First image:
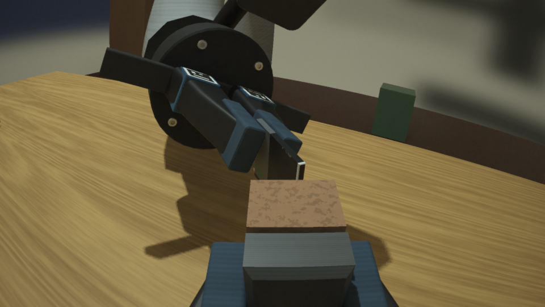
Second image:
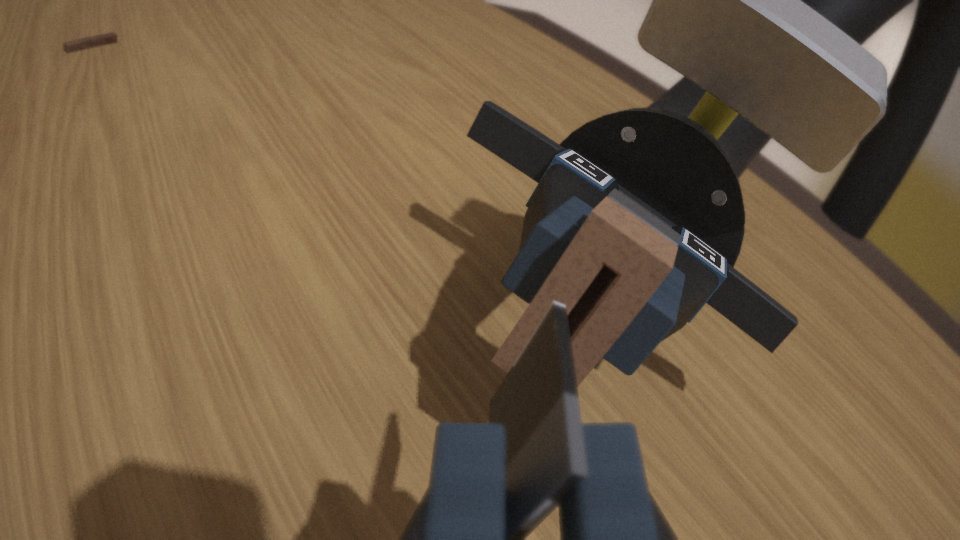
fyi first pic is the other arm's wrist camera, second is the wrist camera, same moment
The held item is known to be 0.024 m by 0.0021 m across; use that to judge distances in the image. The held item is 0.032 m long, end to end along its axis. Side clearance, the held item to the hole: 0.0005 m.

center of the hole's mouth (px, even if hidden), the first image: (289,243)
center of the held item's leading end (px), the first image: (298,198)
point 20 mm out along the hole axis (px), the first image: (286,193)
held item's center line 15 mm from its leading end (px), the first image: (276,171)
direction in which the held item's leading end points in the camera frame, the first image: [0.41, 0.48, -0.77]
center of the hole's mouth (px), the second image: (574,319)
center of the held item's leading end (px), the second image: (525,356)
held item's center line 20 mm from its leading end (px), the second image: (528,451)
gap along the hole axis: 18.7 mm
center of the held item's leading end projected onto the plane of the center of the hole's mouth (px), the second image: (557,312)
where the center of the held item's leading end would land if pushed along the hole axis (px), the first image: (302,245)

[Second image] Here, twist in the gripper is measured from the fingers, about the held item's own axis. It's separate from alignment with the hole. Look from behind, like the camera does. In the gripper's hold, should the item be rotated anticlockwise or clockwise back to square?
It should be rotated anticlockwise by 24 degrees.

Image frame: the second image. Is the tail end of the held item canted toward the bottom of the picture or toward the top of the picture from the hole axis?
down

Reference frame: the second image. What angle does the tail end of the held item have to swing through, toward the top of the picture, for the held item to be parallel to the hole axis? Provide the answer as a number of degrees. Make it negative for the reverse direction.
12

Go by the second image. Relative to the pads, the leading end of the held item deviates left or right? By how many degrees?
0 deg

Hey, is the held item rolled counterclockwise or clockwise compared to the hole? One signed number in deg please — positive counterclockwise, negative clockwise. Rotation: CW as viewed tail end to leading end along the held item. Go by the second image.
3

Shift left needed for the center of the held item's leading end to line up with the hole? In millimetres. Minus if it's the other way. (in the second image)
-3.4

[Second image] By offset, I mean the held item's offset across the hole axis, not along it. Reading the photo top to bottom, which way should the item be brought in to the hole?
Toward the bottom
